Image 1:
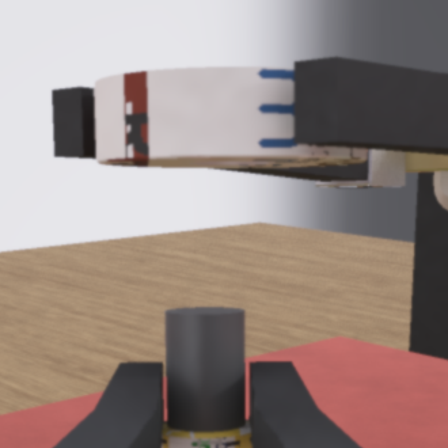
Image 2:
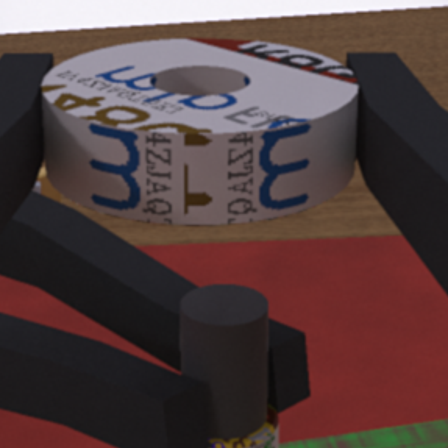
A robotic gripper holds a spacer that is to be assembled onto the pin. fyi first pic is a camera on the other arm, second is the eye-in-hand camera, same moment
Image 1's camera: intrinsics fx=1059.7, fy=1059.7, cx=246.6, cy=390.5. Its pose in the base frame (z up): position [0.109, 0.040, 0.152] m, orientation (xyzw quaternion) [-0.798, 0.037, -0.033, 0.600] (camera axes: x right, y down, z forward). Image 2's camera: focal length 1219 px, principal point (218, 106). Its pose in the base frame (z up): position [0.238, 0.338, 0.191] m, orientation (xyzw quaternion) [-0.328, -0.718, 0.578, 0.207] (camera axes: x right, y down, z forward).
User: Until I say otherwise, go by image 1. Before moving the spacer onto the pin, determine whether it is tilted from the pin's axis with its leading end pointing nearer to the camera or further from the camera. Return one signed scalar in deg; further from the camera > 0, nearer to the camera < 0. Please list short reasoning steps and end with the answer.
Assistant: If it were straight, the spacer would be seen about 92° from end-on
It's seen about 92° from end-on
Its rear end leans 92 - 92 = 0°
Answer: 0
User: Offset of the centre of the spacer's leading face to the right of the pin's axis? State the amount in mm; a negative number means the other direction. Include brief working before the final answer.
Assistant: Leading end at (232, 163), pin at (204, 310)
Gap along the axis ≈ 24.0 mm
Pushed straight on, it lands at (233, 310)
Its miss has a component of 29.0 px to the right
Scale that way ≈ 5.99 px/mm
Offset = 29.0 / 5.99 = 4.8 mm
Answer: +4.8
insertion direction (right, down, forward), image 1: [0.01, 0.99, 0.17]
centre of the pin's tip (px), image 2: (224, 303)
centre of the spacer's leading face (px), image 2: (200, 163)
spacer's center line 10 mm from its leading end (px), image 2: (200, 97)
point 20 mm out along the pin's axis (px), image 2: (224, 181)
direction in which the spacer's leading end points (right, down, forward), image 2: [0.00, 0.95, 0.32]
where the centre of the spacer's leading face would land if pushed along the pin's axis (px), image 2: (200, 314)
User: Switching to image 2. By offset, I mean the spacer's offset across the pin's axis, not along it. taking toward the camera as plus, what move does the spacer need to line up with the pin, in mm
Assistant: -3.3 mm
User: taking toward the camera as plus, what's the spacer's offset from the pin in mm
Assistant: +3.3 mm
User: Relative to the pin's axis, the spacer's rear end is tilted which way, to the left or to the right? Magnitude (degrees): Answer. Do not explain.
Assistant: 0°
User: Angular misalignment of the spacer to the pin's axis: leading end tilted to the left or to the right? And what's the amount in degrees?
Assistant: 0°
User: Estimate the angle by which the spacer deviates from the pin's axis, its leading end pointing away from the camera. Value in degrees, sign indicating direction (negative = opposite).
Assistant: 0
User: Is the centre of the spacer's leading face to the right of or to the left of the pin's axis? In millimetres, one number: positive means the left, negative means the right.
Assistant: +3.5
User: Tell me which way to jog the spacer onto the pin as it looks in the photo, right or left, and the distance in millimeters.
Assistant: Right, 3.5 millimeters
